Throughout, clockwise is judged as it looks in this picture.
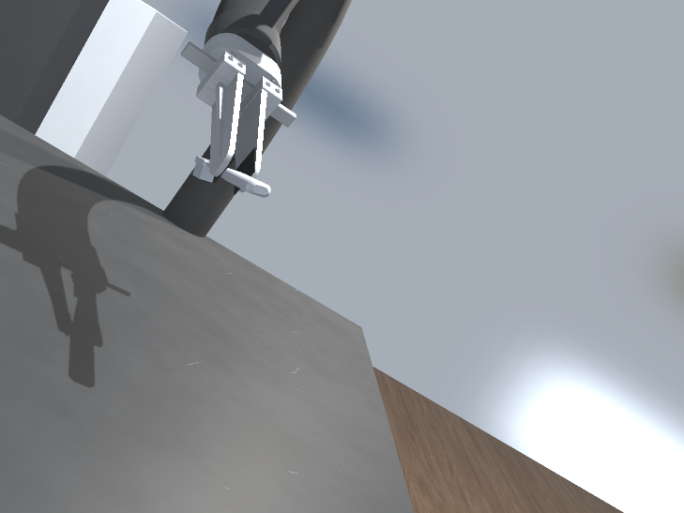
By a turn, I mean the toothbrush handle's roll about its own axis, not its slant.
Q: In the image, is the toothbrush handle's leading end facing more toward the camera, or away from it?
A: Toward
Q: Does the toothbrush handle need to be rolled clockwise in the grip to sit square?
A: Yes
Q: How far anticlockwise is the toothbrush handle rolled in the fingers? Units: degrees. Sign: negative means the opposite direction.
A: 14
